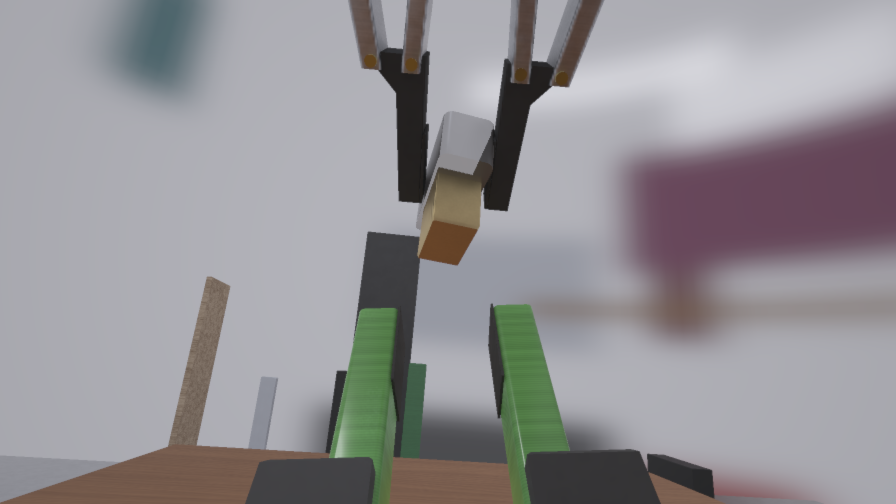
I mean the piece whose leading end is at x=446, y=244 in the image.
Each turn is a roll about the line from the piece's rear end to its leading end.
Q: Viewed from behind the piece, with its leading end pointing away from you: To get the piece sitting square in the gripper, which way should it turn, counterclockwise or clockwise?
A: Clockwise
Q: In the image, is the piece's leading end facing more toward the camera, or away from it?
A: Toward
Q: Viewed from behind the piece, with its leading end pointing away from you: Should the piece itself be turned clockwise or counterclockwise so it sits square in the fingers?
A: Clockwise
